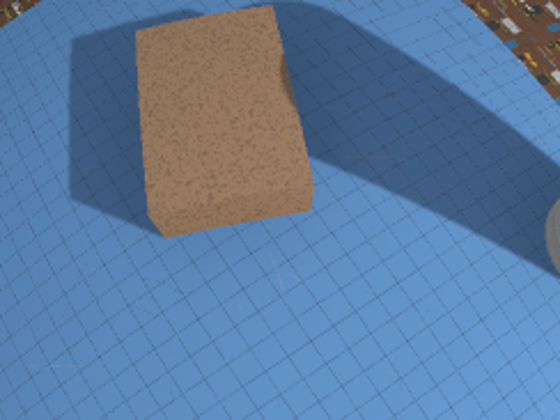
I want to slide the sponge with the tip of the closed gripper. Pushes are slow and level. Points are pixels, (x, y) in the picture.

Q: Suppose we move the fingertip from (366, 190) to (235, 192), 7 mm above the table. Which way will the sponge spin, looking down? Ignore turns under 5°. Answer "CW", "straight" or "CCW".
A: CW
